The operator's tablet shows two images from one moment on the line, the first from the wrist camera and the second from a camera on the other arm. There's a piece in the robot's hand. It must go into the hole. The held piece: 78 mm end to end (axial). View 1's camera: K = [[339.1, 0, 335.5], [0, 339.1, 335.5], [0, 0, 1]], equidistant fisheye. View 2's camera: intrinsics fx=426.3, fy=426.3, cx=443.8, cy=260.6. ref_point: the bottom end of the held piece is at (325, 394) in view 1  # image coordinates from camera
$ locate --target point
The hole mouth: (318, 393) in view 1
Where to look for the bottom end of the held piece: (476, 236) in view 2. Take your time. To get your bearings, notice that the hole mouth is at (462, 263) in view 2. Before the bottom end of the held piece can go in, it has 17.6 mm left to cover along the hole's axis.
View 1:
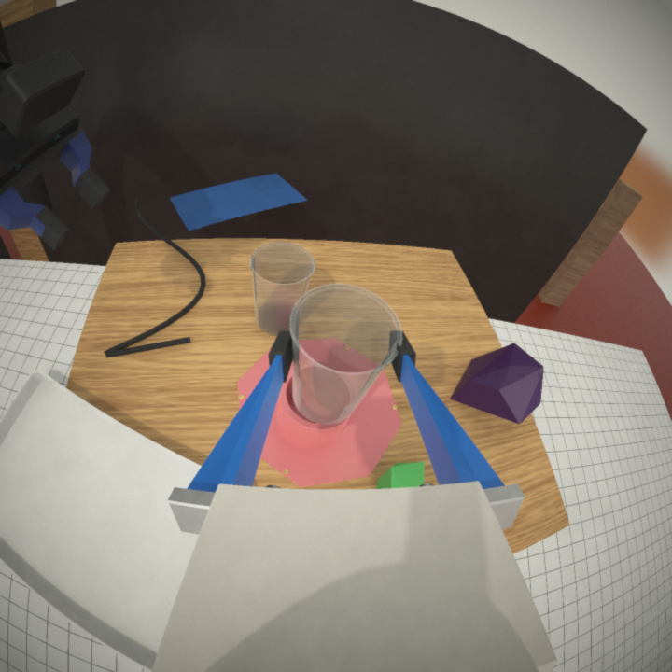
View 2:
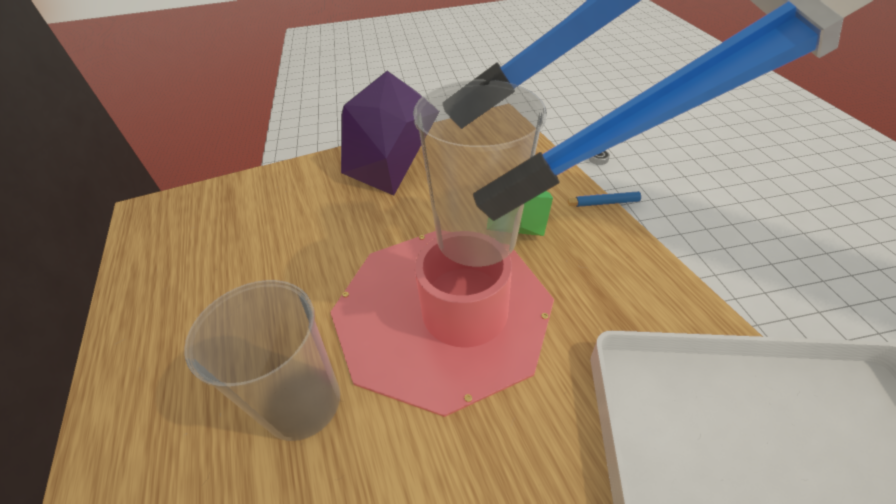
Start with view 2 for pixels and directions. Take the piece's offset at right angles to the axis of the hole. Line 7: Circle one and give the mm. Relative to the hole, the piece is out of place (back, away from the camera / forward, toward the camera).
Back, away from the camera, 4.7 mm
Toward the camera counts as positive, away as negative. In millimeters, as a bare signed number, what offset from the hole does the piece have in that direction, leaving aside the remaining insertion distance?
-4.7
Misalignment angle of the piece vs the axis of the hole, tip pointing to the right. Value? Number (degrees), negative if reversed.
-1.3
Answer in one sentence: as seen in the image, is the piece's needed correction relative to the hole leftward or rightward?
Its needed correction is leftward.
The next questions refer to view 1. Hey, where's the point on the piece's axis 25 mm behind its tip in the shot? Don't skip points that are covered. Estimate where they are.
(331, 376)
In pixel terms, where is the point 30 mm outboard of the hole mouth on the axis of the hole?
(324, 373)
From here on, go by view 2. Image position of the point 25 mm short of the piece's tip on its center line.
(477, 203)
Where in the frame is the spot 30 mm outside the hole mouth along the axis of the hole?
(461, 226)
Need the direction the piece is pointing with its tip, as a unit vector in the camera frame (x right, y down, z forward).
[0.04, 0.67, 0.74]
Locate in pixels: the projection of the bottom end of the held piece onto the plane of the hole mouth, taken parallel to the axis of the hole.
(476, 257)
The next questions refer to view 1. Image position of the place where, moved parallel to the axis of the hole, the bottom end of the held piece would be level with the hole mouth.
(321, 404)
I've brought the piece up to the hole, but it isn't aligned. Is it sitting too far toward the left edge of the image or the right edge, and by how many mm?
The right edge, 5.0 mm
